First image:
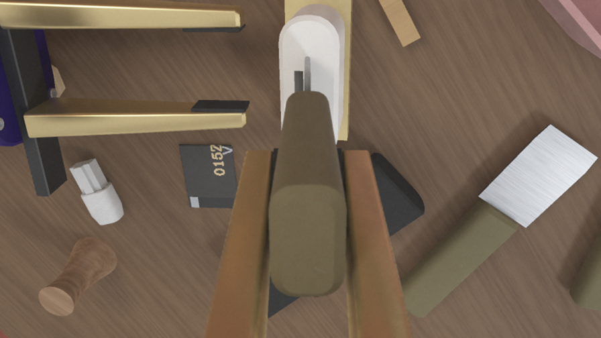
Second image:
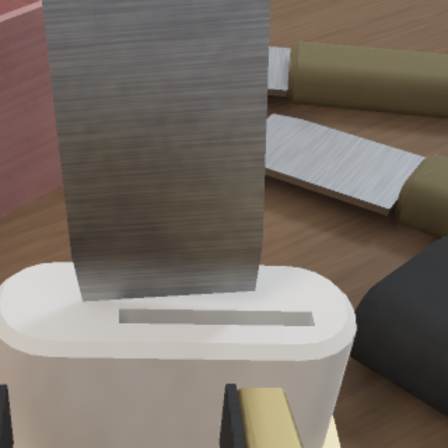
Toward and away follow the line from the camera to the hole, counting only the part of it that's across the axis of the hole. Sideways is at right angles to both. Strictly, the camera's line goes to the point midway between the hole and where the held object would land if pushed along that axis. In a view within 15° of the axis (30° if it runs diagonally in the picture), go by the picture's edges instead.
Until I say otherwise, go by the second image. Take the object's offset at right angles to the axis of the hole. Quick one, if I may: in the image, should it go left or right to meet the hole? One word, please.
right
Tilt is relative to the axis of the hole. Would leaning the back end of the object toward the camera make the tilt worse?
No
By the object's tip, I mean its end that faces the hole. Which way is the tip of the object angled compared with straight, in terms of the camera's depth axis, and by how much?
Toward the camera, 7.3°
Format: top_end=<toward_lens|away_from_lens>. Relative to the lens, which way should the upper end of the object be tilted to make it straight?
top_end=toward_lens
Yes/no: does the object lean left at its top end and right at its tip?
yes
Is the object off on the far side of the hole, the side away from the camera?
Yes
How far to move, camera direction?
2.5 mm toward the camera.
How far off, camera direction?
2.5 mm too far from the camera.
